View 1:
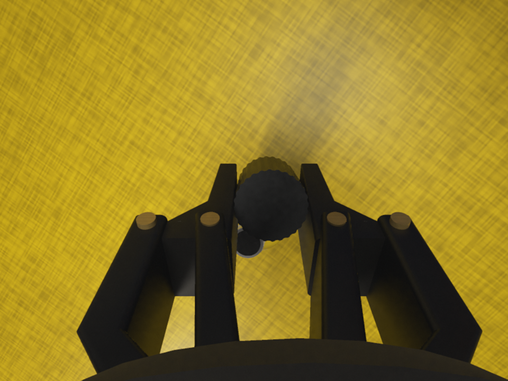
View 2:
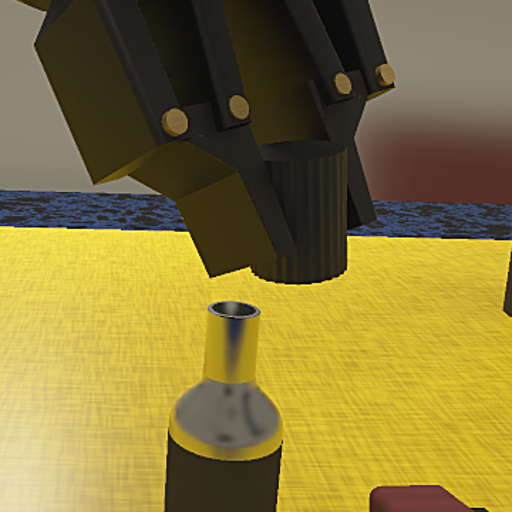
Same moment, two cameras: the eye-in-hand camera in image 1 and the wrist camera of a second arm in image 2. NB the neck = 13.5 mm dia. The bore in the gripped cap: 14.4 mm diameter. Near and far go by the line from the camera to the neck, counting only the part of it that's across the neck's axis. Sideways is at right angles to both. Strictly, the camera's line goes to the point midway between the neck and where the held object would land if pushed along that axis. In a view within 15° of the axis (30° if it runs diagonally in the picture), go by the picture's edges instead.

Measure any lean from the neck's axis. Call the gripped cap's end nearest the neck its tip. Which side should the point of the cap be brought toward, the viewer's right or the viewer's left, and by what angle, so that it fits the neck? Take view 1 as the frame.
The viewer's right, 8°
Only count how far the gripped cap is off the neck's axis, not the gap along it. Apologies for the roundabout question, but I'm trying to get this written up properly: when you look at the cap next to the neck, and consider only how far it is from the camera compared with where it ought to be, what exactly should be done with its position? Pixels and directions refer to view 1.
Move it farther from the camera
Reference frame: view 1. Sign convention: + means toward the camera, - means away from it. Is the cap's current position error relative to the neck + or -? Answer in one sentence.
The error is +.
